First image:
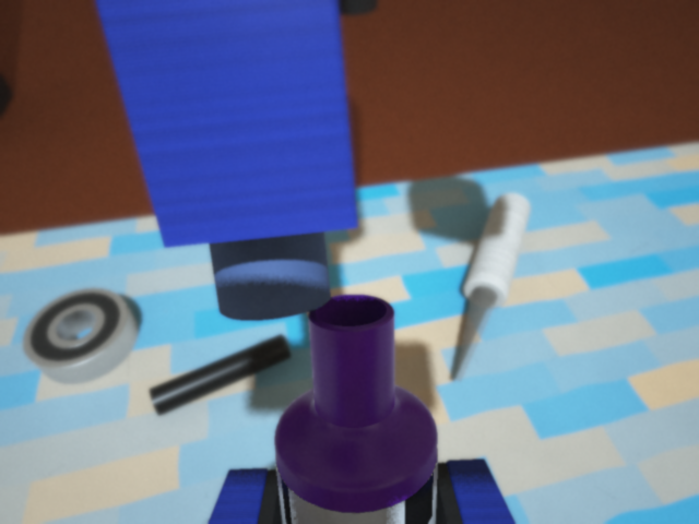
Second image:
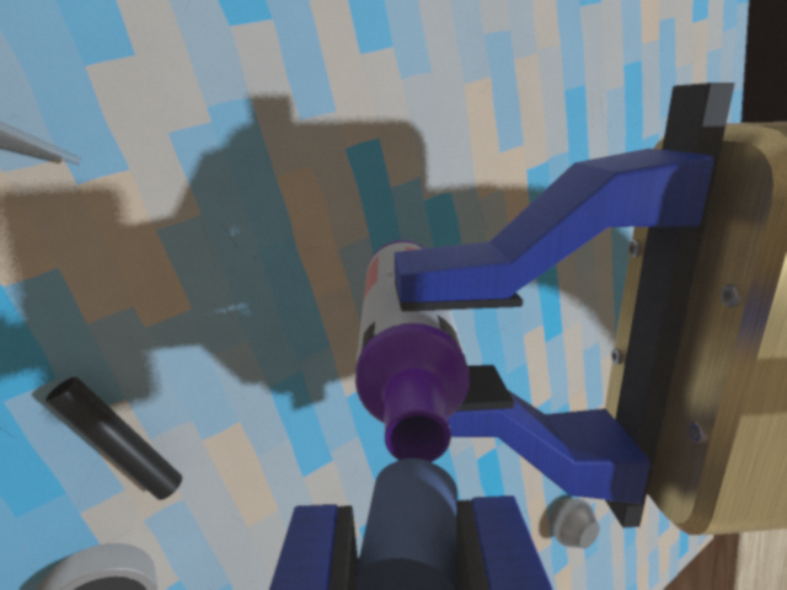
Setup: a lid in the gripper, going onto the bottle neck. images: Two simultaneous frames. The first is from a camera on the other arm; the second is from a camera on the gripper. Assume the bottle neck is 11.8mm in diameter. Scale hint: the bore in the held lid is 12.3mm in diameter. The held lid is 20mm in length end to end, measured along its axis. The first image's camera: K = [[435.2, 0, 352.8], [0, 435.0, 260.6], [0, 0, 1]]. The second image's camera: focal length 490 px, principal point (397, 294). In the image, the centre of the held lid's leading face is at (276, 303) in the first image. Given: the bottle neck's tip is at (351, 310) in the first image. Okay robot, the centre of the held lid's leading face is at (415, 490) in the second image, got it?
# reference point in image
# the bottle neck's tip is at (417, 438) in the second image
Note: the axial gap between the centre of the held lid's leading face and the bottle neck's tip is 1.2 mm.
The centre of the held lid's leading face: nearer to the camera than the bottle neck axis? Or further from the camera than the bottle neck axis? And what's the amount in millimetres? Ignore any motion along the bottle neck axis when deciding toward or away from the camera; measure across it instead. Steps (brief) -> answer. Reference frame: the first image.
The first image: leading end at (276, 303), bottle neck at (351, 310)
The second image: leading end at (415, 490), bottle neck at (417, 438)
Let g be the gap along the axis, d the offset away from the first image's camera, and s the offset to the right in the first image
s ≈ -10.1 mm
In the first image it looks 1.3 mm out along the axis: 0.91 g + 0.42 d + 0.04 s = 1.3
In the second image it looks -1.2 mm across the axis (right is positive): -1.0 d - 0.01 s = -1.2
Solving: g = 1.3 mm, d = 1.3 mm
So: Further, 1.3 mm
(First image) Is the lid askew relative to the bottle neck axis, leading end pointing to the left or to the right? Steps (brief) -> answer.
Leading end at (276, 303)
10 mm back along its center line: (267, 230)
If it were straight, that would be at (269, 232)
The difference has a component of 3.2 px to the left
At about 7.77 px/mm, that's 3.2 / 7.77 = 0.4 mm
Its tail end leans asin(0.4 / 10) = 2° that way, so its leading end points to the right
So: Right
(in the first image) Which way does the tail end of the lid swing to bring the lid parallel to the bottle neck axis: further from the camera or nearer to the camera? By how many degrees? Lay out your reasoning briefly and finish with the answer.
Leading end at (276, 303)
10 mm back along its center line: (267, 230)
If it were straight, that would be at (269, 232)
The difference has a component of 2.8 px further from the camera
At about 1.98 px/mm, that's 2.8 / 1.98 = 1.4 mm
Its tail end leans asin(1.4 / 10) = 8° that way, so its leading end points nearer to the camera
So: Nearer, 8°
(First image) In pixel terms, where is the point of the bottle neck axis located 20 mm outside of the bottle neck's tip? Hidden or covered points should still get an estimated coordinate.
(345, 160)
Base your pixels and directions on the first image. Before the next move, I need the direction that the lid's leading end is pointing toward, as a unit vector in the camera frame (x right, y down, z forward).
[0.09, 0.98, 0.18]
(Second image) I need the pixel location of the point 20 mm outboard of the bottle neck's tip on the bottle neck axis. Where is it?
(426, 530)
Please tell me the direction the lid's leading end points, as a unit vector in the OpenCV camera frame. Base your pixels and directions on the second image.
[0.12, -0.40, 0.91]
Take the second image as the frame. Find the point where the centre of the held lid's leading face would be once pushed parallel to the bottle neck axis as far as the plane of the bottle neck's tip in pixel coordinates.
(415, 485)
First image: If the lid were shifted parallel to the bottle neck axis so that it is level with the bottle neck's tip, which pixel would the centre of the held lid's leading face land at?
(277, 311)
